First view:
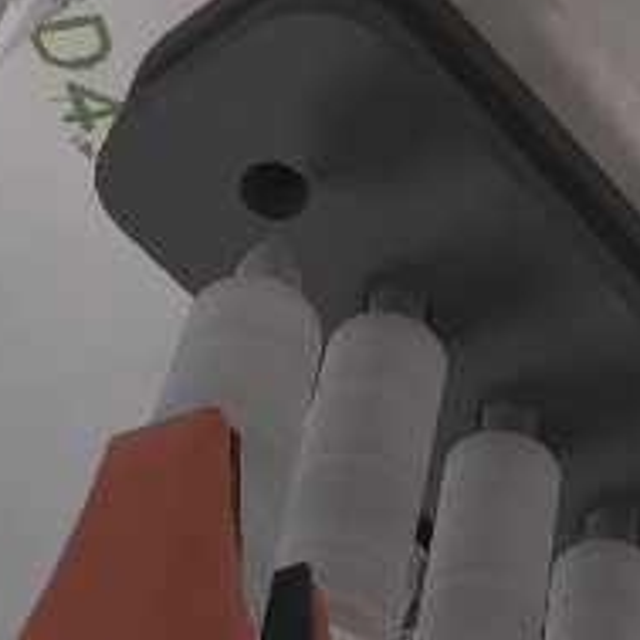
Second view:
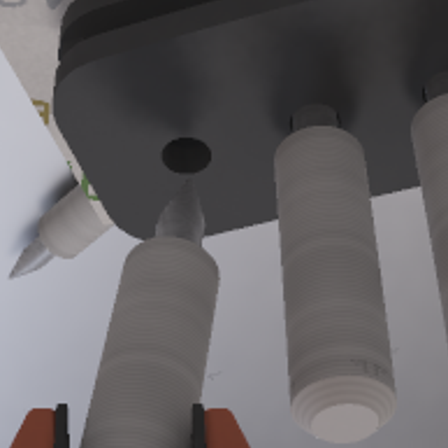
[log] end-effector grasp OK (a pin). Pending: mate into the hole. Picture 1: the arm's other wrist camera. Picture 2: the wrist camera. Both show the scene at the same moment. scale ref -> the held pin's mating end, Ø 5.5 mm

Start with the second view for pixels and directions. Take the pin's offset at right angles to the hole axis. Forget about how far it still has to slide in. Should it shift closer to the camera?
No
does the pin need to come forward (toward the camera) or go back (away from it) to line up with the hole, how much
back, 1.9 mm
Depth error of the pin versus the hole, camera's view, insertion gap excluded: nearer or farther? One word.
nearer
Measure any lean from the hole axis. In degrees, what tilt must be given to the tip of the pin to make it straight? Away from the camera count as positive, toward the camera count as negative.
-7°
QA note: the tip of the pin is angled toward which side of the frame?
Right
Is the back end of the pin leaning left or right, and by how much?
Left, 7°
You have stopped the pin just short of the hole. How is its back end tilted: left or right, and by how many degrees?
Left, 7°
